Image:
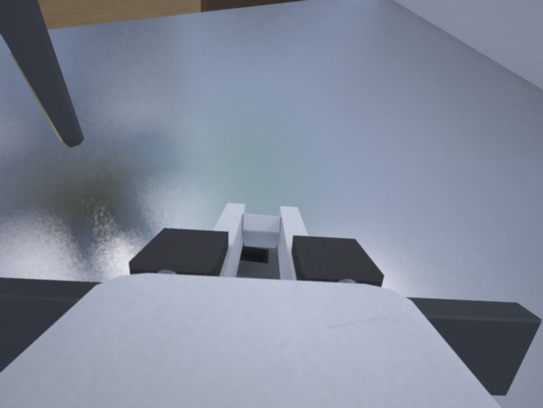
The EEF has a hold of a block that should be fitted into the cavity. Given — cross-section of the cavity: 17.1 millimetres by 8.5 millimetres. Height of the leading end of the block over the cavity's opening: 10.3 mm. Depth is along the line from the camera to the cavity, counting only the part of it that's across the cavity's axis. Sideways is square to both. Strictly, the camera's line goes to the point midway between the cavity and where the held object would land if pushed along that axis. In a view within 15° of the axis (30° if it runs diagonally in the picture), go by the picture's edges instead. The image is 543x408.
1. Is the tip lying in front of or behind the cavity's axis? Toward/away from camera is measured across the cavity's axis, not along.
behind
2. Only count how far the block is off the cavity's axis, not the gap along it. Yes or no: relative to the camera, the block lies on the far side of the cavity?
Yes
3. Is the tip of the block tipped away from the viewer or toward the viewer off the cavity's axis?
away
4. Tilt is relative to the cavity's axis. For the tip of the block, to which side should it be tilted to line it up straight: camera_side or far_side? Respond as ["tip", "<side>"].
["tip", "camera_side"]
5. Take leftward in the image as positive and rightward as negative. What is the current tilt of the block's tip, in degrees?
-5°
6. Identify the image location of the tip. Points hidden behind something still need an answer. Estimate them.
(260, 240)
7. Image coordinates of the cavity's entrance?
(253, 254)
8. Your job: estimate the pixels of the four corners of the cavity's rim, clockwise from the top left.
(239, 245), (268, 249), (268, 263), (237, 260)
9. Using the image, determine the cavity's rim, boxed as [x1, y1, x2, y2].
[237, 245, 268, 263]
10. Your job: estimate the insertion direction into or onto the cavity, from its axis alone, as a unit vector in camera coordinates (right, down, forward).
[-0.25, 0.53, 0.81]
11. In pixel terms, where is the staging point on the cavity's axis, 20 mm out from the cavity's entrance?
(261, 239)
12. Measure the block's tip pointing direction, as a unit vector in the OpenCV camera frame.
[-0.05, 0.35, 0.94]
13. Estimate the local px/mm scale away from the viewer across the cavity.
1.7
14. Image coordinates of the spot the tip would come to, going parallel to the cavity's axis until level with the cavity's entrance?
(256, 247)
